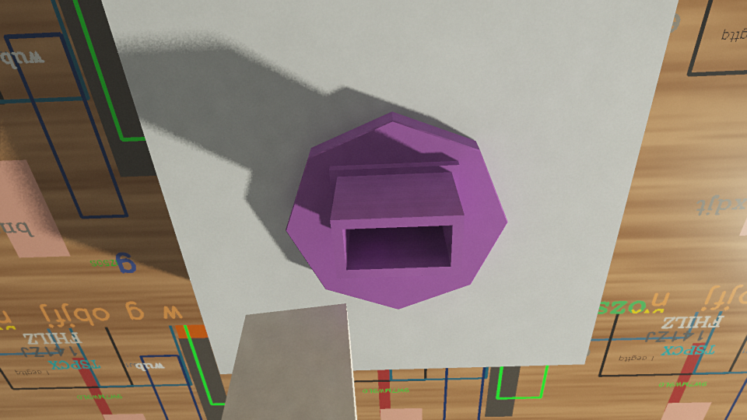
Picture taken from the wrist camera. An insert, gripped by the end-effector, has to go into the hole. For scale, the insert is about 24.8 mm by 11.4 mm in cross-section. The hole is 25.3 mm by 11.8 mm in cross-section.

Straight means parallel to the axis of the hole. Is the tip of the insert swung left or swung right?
It's swung left.
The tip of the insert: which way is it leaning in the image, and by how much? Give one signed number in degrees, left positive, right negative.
6°
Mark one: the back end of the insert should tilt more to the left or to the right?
left
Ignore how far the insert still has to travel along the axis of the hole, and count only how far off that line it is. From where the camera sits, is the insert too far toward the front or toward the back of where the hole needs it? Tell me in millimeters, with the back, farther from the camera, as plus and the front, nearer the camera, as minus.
+24.0 mm
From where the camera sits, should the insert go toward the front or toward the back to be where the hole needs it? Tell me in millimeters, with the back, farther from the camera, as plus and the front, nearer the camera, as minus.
-24.0 mm
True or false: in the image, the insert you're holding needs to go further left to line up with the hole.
False
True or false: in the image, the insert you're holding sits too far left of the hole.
True
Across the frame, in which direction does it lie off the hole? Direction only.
left
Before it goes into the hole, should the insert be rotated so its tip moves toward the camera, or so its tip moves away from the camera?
It should be rotated so its tip moves toward the camera.
